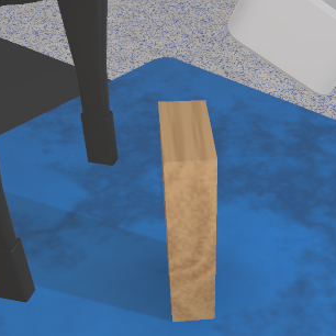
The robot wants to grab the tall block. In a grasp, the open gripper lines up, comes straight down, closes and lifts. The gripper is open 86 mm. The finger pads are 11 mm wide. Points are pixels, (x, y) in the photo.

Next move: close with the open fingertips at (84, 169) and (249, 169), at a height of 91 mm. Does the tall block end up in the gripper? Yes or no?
Yes
